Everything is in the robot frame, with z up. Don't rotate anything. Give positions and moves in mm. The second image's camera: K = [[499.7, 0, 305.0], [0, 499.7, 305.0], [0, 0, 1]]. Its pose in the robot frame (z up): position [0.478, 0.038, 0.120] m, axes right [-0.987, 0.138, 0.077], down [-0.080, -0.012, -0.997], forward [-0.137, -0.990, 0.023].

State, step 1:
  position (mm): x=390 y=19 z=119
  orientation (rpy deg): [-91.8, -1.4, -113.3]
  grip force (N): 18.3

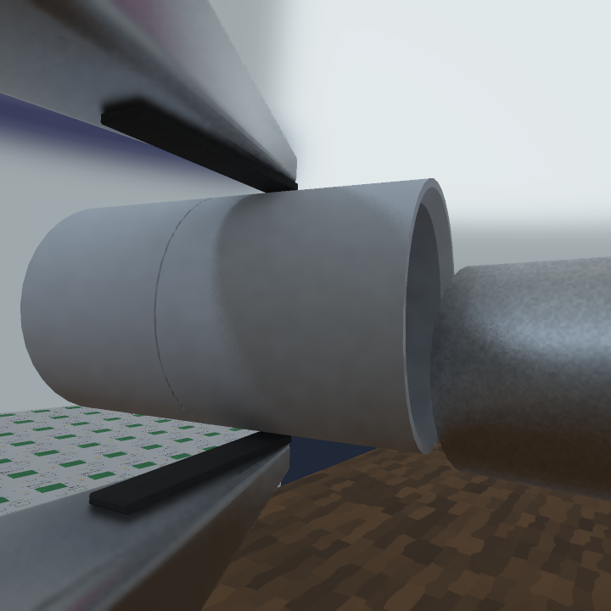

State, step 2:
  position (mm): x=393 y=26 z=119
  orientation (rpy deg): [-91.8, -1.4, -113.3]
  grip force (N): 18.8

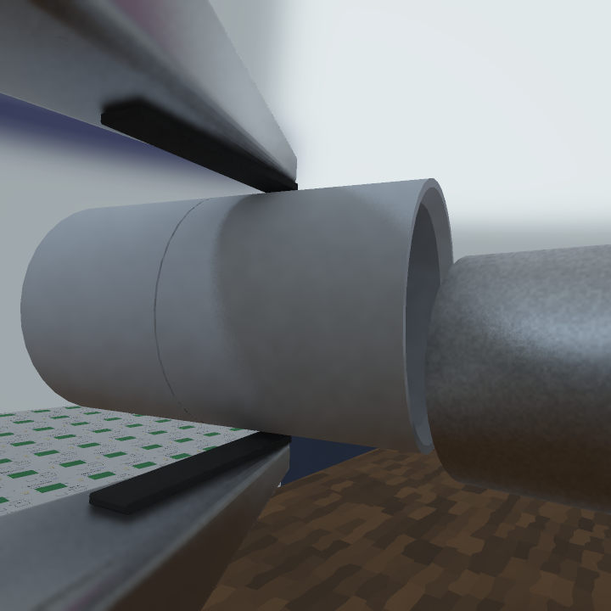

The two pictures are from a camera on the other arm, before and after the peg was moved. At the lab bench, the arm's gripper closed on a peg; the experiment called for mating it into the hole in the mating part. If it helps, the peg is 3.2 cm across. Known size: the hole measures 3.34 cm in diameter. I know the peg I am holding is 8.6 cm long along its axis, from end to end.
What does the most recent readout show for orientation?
[-91.8, -1.4, -113.3]
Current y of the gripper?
26
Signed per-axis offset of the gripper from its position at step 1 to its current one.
x=3 y=7 z=0
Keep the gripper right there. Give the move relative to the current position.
x=0 y=0 z=0
